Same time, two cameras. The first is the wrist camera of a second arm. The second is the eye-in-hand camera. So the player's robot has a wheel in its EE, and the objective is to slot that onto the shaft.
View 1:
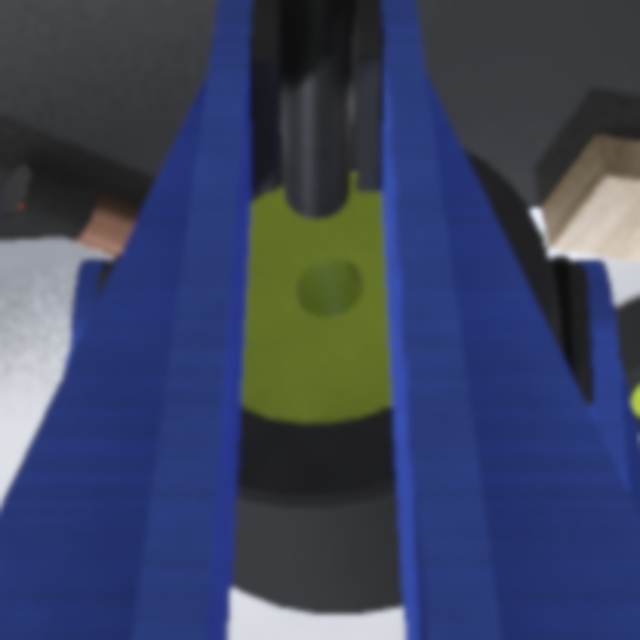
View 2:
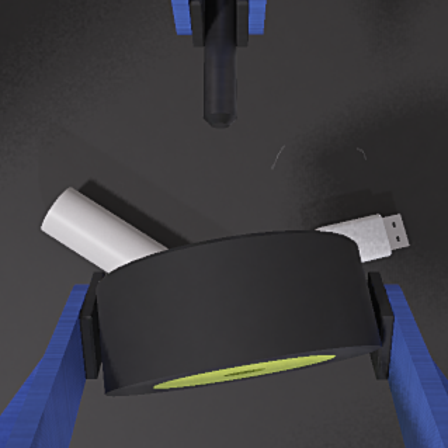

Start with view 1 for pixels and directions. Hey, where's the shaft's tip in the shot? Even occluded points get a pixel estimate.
(316, 200)

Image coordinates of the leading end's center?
(329, 286)

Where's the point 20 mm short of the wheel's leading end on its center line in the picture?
(354, 392)

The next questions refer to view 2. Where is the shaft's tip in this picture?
(220, 125)

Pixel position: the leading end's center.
(228, 267)

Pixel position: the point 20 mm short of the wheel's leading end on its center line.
(244, 368)

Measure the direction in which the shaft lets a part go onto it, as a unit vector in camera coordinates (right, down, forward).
[0.00, -0.95, 0.31]

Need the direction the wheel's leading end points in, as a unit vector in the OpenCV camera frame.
[-0.16, -0.90, 0.40]

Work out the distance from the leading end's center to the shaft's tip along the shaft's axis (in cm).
2.8 cm

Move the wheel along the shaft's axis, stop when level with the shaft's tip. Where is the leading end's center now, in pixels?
(228, 137)

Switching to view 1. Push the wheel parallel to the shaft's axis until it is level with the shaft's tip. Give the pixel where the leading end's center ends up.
(330, 134)

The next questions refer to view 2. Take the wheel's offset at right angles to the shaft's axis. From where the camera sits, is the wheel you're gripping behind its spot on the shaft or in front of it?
Behind

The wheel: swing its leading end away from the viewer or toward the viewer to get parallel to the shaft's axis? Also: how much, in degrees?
toward, 6 degrees

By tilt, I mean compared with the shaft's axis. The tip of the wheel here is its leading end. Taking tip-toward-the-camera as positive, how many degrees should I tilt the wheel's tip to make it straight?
6 degrees

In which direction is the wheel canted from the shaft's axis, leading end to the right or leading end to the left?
left

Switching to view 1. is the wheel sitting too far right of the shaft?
yes

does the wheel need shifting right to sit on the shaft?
no
